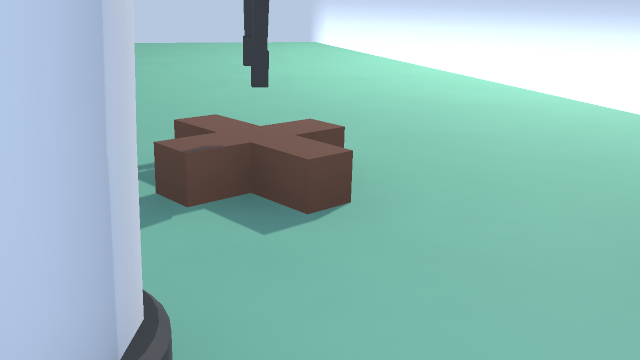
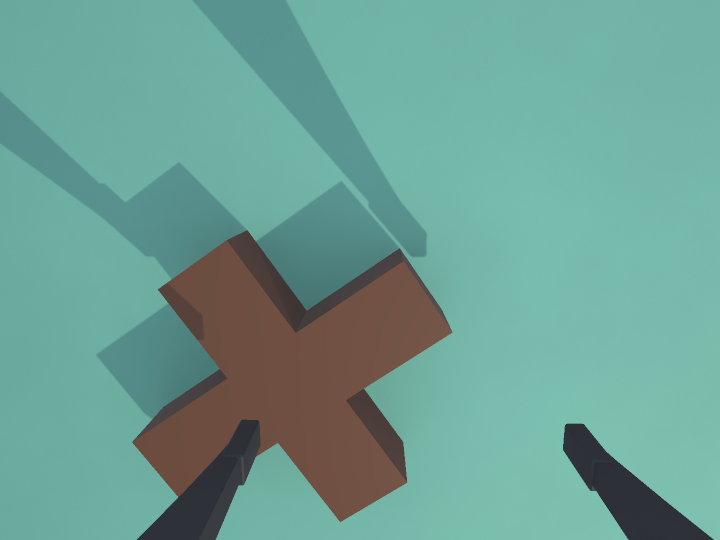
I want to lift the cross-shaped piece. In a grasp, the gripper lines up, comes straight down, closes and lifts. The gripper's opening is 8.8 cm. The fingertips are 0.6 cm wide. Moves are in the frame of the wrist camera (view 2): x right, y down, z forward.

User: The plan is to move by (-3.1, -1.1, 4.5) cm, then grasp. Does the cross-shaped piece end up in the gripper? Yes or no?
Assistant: Yes
